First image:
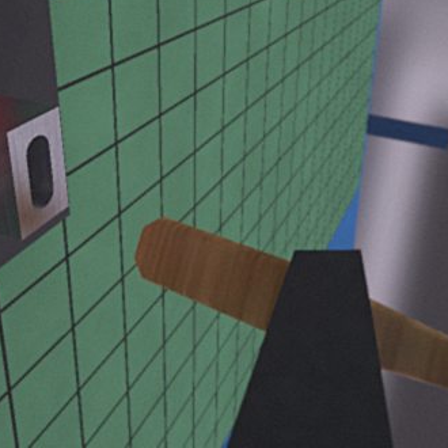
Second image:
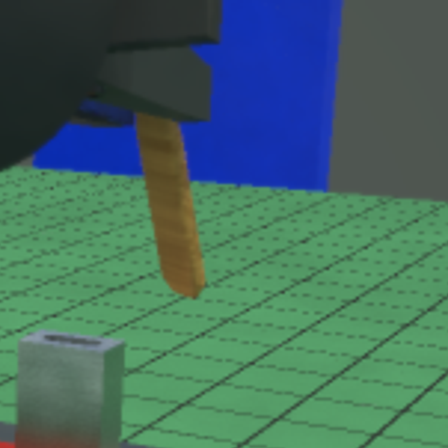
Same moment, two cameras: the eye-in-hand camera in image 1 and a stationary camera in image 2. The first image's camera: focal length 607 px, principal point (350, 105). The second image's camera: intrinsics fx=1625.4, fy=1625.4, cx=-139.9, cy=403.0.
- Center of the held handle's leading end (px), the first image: (143, 243)
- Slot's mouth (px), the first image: (40, 172)
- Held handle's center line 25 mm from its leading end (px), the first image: (226, 275)
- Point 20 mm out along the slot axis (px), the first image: (132, 193)
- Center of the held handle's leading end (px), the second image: (186, 292)
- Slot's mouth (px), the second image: (71, 340)
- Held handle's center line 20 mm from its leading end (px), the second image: (173, 218)
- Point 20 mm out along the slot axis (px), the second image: (74, 260)
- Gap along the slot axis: 11.8 mm
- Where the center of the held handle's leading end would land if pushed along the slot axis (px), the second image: (183, 339)
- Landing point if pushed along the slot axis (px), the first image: (97, 231)
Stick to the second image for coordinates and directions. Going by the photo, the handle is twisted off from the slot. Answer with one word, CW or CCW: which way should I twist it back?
CCW
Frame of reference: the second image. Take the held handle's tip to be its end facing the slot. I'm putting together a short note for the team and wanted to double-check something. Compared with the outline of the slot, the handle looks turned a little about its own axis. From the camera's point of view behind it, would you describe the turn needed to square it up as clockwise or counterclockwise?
Counterclockwise
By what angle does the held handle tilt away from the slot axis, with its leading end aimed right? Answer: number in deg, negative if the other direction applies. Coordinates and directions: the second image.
12
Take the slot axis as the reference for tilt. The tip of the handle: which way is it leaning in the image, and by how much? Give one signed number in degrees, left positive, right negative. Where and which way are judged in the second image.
-12°
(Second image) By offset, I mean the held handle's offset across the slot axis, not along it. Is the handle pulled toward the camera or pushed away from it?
pushed
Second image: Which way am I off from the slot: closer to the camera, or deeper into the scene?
Deeper into the scene.
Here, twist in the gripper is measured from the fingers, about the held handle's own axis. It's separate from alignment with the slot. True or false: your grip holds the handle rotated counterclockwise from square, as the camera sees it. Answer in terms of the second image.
False
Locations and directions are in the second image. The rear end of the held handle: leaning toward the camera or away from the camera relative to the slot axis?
Toward
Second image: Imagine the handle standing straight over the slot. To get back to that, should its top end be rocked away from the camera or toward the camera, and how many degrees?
Away from the camera, 13 degrees.
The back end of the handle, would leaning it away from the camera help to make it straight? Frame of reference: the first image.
Yes
